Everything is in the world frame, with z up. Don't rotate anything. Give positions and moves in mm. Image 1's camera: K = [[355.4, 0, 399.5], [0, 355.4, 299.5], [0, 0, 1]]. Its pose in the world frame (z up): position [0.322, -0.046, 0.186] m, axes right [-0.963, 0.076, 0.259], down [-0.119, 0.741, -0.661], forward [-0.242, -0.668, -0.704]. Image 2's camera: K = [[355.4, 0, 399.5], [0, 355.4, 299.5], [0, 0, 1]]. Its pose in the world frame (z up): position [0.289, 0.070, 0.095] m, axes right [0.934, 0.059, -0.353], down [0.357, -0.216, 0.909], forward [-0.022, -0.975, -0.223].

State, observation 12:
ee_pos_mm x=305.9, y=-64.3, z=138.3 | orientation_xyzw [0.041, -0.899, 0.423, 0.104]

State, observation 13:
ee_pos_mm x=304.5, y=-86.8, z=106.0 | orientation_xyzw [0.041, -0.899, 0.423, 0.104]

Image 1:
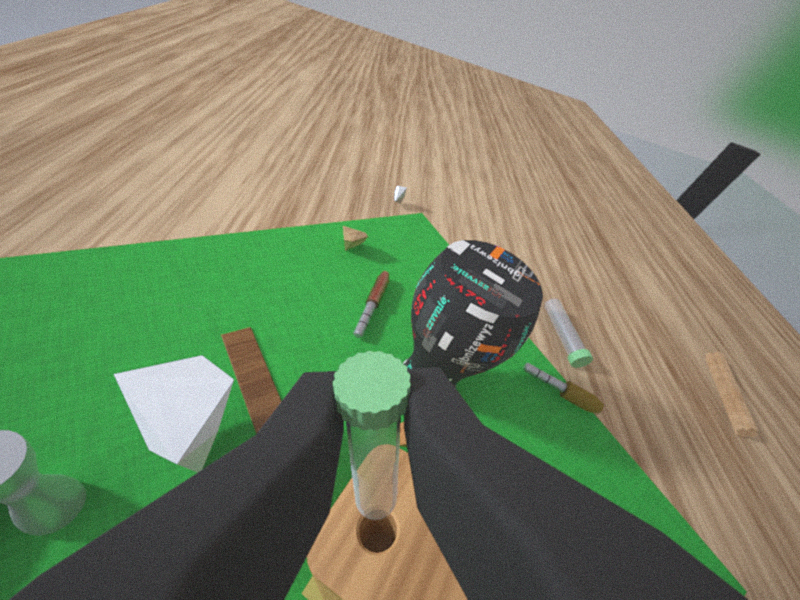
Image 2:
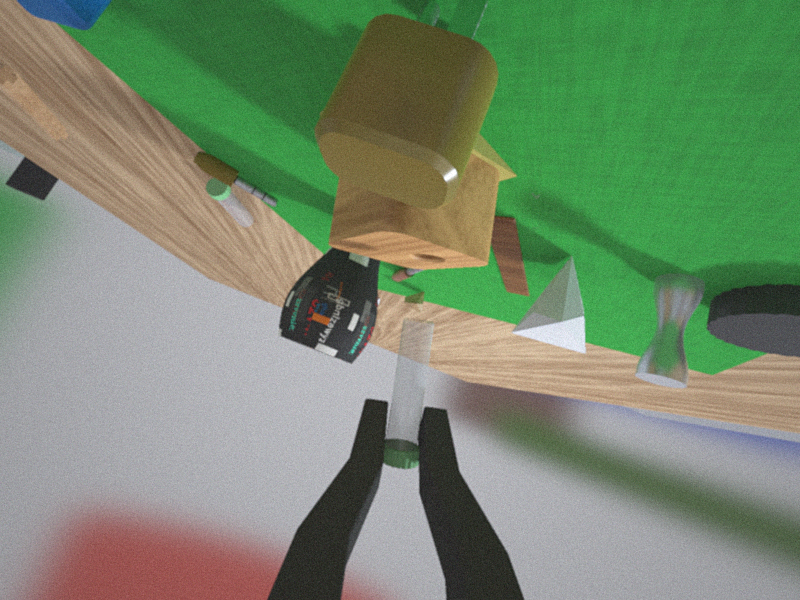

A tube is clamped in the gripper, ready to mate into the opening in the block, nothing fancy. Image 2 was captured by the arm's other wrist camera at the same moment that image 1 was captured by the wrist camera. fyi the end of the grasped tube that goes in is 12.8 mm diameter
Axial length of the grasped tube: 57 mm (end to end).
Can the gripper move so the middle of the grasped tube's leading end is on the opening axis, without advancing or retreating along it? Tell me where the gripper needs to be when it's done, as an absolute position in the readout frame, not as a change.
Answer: x=304.2, y=-86.9, z=106.0
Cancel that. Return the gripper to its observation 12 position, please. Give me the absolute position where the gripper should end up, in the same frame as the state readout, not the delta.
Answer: x=305.9, y=-64.3, z=138.3
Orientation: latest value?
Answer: [0.041, -0.899, 0.423, 0.104]
